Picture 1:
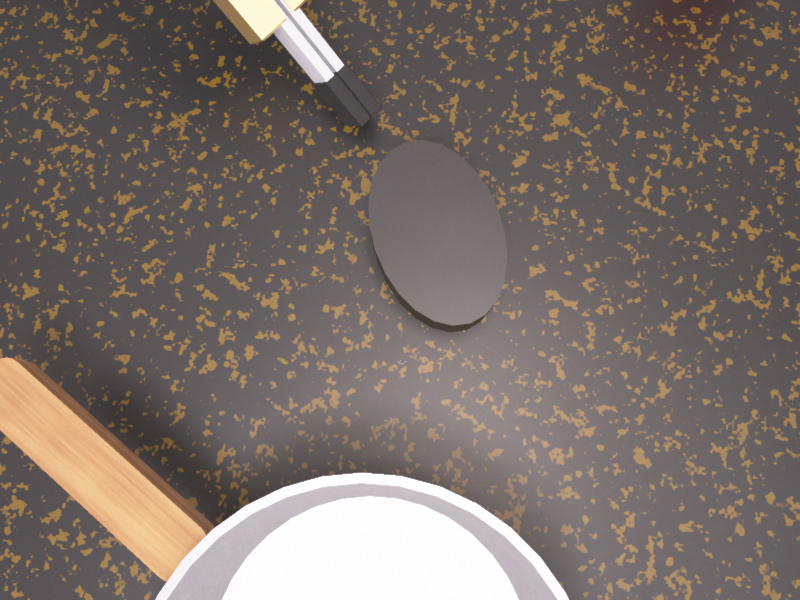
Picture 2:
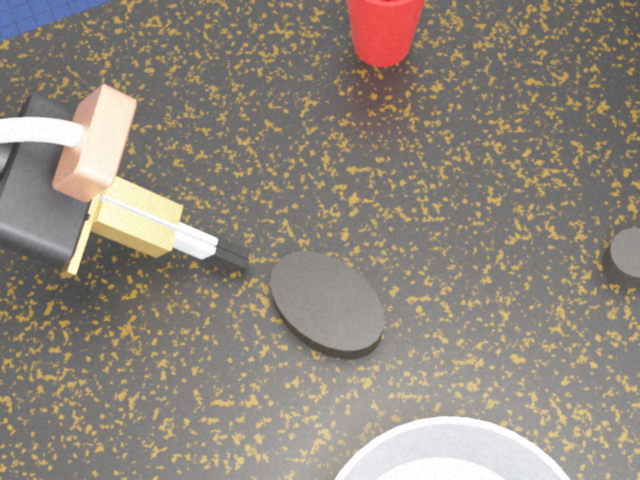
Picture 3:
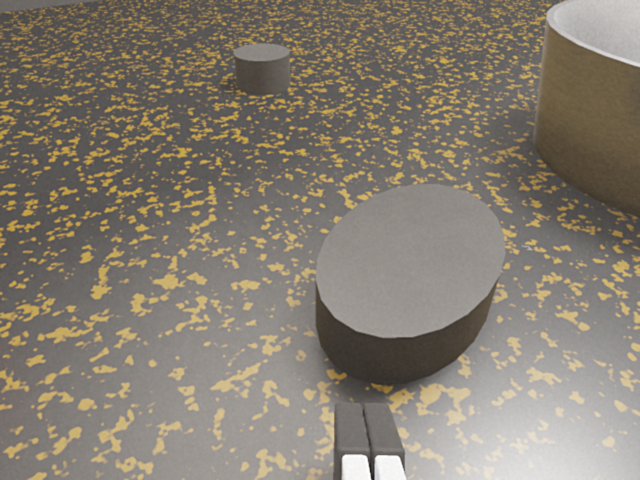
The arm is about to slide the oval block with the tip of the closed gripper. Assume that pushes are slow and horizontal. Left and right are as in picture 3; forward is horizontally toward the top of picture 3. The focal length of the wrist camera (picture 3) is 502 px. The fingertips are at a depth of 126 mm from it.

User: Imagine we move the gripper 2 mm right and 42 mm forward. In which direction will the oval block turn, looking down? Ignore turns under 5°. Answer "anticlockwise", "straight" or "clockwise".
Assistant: clockwise

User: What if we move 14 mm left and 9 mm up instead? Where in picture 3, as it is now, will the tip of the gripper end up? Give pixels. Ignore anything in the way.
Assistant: (305, 423)

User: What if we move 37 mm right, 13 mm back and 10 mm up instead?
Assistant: (535, 478)
